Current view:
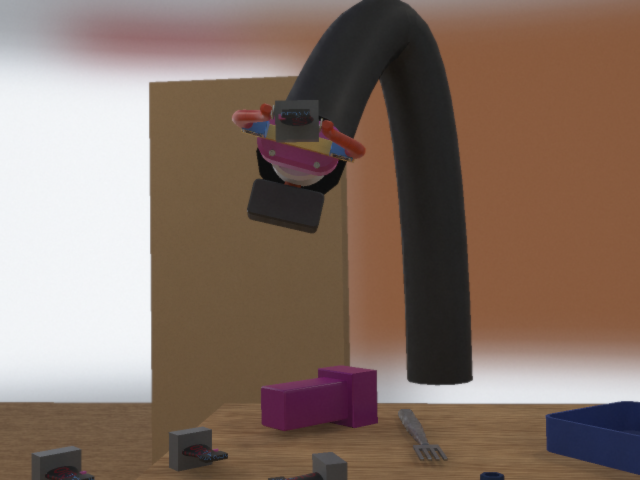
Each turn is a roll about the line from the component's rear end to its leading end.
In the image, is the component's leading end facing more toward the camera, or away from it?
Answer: Toward
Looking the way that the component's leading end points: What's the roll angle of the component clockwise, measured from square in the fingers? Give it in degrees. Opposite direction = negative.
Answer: 16
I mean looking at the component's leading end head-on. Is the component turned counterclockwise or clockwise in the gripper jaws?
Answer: Counterclockwise
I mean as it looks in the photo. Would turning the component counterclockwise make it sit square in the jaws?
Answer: No
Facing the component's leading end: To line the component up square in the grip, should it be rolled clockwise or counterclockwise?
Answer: Clockwise
